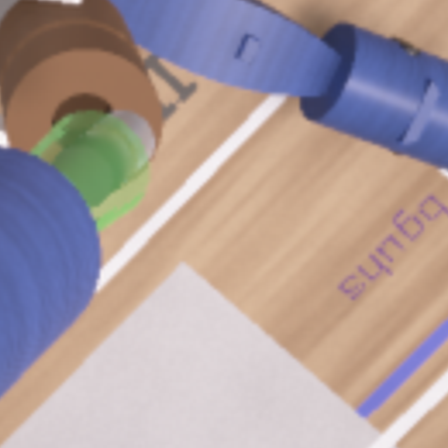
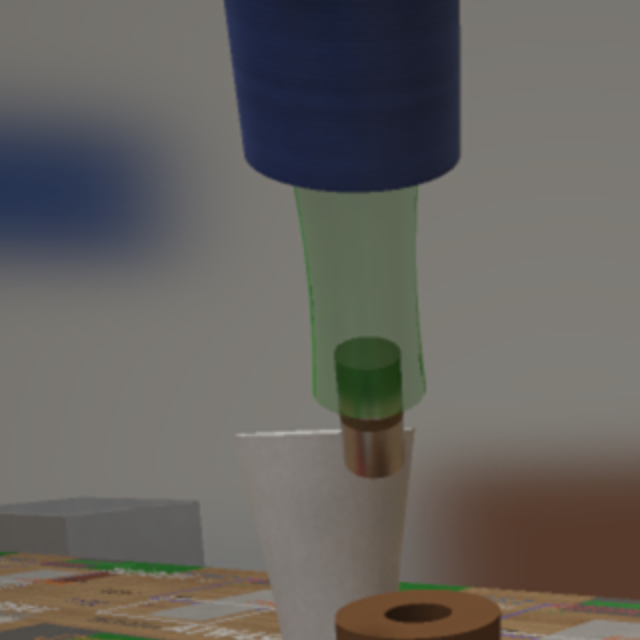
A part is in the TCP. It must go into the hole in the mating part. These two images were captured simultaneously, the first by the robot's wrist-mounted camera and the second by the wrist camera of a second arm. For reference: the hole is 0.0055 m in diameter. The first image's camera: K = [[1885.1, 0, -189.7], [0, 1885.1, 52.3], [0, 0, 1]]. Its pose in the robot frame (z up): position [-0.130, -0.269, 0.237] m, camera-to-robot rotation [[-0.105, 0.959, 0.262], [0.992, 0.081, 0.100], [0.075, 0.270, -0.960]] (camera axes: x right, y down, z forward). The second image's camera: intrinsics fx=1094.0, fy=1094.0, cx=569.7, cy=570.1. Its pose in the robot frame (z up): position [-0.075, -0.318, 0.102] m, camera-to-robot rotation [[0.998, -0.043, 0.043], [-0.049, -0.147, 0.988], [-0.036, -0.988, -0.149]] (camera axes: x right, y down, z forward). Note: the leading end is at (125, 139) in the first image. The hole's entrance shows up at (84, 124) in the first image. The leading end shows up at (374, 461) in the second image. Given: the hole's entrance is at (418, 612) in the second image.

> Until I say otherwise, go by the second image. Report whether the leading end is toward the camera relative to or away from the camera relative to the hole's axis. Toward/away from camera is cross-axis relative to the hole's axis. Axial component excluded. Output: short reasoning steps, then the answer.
The second image: leading end at (374, 461), hole at (418, 612)
The first image: leading end at (125, 139), hole at (84, 124)
Let g be the gap along the axis, d the offset away from the second image's camera, and s the offset to the right in the second image
s ≈ -3.0 mm
In the second image it looks 12.3 mm out along the axis: 0.96 g + 0.29 d + 0.01 s = 12.3
In the first image it looks 2.8 mm across the axis (right is positive): 0.95 d - 0.3 s = 2.8
Solving: g = 12.2 mm, d = 2.0 mm
Answer: Away
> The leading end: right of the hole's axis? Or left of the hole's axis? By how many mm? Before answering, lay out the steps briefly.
Leading end at (374, 461), hole at (418, 612)
Gap along the axis ≈ 12.2 mm
Pushed straight in, it lands at (381, 607)
Its miss has a component of 36.3 px left
Scale that way ≈ 12.25 px/mm
Offset = 36.3 / 12.25 = 3.0 mm
Answer: Left, 3.0 mm
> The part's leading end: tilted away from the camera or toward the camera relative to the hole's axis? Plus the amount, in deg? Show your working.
If it were straight, the part would be seen about 81° from end-on
It's seen about 55° from end-on
Its rear end leans 81 - 55 = 26° toward the camera, so its leading end points away from the camera
Answer: Away, 26°
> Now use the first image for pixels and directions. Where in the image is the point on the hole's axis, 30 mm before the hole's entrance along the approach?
(125, 261)
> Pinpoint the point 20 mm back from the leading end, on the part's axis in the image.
(30, 220)
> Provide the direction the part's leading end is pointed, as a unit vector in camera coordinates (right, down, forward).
[0.47, -0.25, 0.84]
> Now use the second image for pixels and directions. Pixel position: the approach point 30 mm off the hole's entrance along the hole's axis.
(403, 229)
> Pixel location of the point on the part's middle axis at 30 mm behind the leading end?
(348, 67)
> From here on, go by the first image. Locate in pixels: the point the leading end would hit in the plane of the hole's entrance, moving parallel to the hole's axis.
(108, 91)
